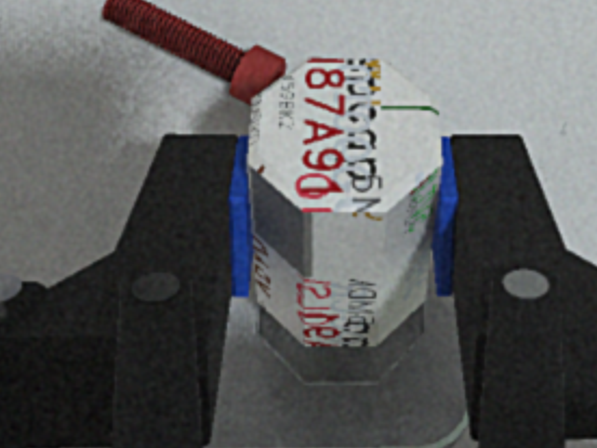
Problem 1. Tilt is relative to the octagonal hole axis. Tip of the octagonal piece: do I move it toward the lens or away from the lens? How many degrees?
Away from the lens, 14°

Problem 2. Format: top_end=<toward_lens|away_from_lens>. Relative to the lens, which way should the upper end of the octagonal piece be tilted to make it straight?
top_end=toward_lens
